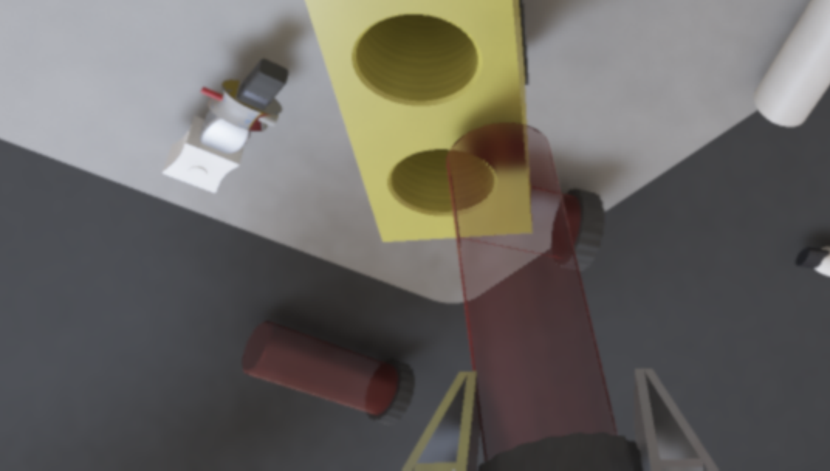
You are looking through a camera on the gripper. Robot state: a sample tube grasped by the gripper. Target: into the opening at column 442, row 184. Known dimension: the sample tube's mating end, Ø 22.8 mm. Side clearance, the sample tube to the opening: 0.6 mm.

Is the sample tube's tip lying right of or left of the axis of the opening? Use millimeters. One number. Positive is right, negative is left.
12.3

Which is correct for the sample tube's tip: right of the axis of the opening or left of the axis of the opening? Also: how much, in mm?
right, 12.3 mm

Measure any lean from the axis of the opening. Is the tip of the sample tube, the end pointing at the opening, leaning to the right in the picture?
No

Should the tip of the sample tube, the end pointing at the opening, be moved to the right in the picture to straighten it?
Yes

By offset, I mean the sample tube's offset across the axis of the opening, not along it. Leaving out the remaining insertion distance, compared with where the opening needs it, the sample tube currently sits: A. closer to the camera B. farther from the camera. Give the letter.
A

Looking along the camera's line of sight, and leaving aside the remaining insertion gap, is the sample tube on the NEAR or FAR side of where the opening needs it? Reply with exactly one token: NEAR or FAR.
NEAR
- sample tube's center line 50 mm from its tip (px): [537, 370]
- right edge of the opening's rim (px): [494, 184]
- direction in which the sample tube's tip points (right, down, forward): [-0.16, -0.73, 0.67]
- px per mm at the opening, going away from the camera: 2.6
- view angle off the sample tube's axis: 52 degrees
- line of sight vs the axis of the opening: 53 degrees
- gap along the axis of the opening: 2.2 mm
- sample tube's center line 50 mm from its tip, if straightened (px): [501, 372]
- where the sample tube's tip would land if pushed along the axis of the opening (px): [498, 145]
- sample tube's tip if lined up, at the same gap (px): [442, 191]
